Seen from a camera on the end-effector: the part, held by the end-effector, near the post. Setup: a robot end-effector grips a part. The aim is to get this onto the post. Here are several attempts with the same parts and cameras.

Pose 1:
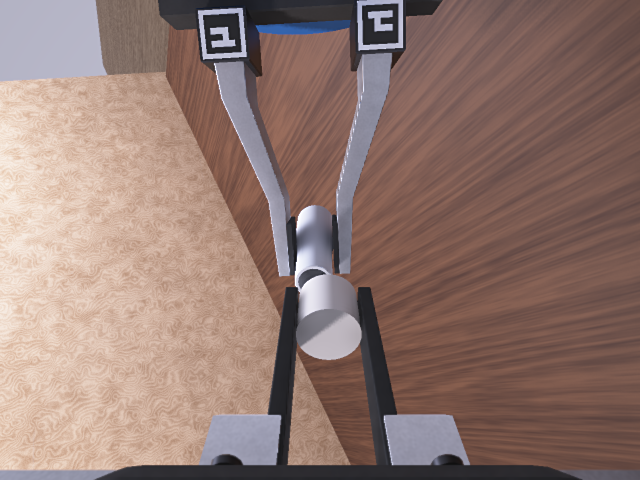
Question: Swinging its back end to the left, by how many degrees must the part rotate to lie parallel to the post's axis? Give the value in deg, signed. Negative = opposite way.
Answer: -0.4
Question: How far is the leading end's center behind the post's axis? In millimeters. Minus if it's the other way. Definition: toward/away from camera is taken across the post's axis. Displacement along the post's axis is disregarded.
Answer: 0.4
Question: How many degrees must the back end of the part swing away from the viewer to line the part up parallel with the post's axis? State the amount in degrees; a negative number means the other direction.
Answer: 0.6
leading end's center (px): (327,298)

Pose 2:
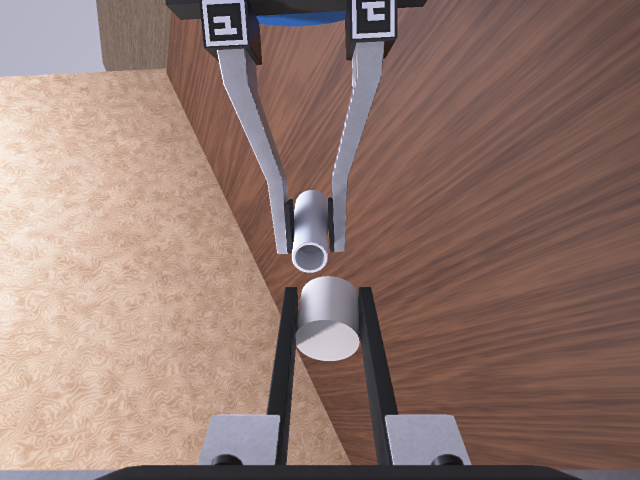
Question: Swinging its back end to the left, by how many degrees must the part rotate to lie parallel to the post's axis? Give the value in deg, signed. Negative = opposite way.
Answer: -4.0
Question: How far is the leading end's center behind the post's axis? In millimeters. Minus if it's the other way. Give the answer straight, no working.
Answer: 3.7
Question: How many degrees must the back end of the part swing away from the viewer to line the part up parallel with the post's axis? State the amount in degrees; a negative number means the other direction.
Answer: -9.4
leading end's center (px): (329,296)

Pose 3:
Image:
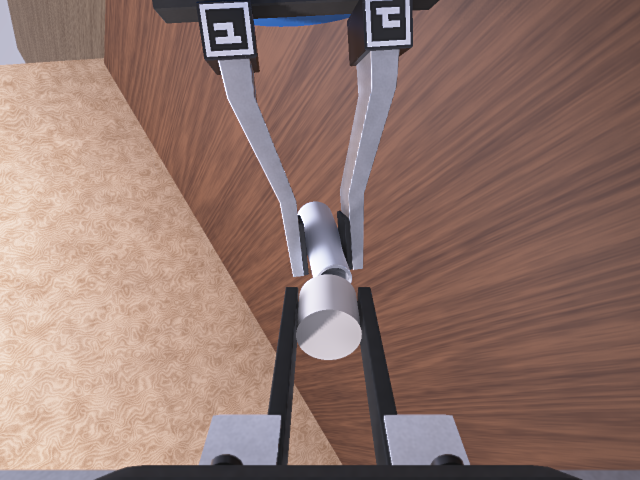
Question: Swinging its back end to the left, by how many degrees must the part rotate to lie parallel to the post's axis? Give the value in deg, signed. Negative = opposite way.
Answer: -7.5
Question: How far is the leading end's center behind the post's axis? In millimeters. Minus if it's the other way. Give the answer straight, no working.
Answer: -0.9
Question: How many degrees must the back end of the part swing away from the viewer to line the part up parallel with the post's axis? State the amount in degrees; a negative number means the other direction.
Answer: 4.0
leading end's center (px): (327,297)

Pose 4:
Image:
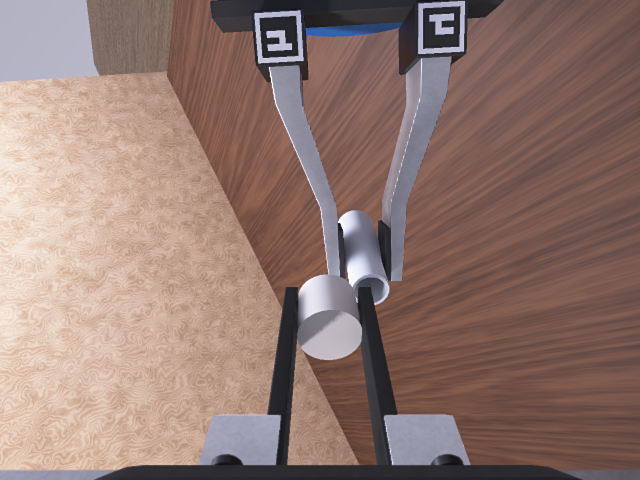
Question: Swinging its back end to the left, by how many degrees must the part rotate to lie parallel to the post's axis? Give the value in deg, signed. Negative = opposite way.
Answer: 1.2
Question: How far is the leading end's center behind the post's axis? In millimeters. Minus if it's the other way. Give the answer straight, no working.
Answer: -3.3
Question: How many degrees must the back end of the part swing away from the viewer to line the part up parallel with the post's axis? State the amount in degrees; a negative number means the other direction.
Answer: -0.4
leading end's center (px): (326,297)

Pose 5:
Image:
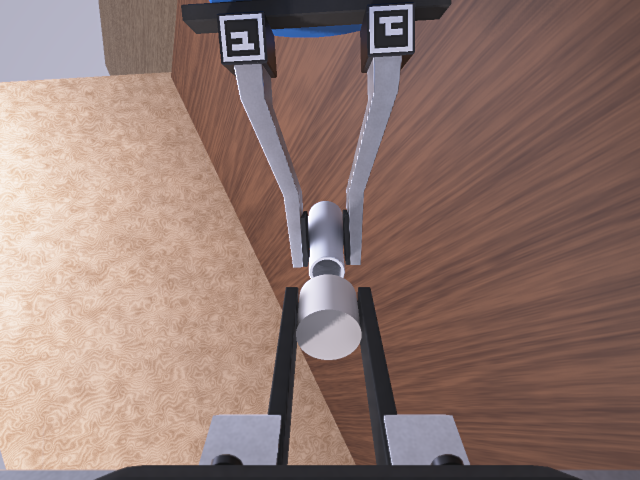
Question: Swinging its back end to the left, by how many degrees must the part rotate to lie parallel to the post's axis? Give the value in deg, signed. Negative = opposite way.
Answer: -0.2
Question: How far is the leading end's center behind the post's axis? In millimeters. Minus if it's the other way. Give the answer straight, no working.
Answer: -0.6
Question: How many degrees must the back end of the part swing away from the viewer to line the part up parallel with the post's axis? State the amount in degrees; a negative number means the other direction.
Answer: 0.0
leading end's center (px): (327,297)

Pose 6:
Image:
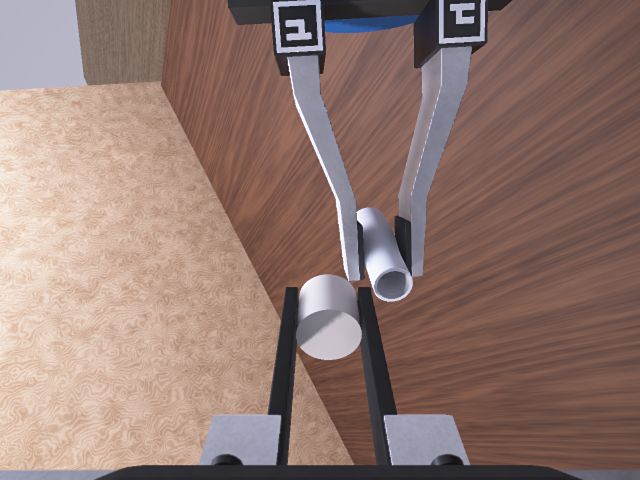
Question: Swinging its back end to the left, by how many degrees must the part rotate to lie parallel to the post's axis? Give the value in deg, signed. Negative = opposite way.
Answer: -2.9
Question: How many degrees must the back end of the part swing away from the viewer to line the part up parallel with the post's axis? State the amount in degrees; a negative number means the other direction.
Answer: -0.9
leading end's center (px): (327,297)
